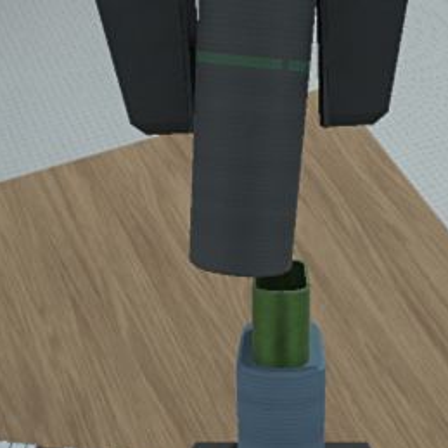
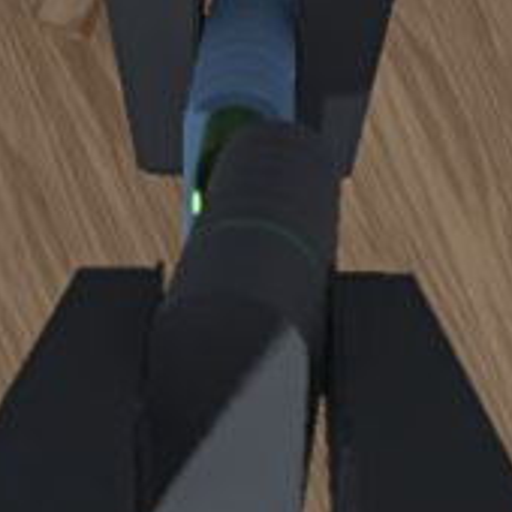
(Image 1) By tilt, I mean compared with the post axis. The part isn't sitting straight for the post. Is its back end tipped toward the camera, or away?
Toward

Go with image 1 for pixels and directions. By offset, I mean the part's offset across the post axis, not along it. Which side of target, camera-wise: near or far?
Near.

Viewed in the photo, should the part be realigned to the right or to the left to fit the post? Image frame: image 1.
Right

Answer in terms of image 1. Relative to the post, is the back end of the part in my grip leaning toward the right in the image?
Yes

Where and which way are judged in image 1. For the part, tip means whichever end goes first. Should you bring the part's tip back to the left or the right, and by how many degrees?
The right, 5°

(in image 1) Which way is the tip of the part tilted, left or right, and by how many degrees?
Left, 5 degrees
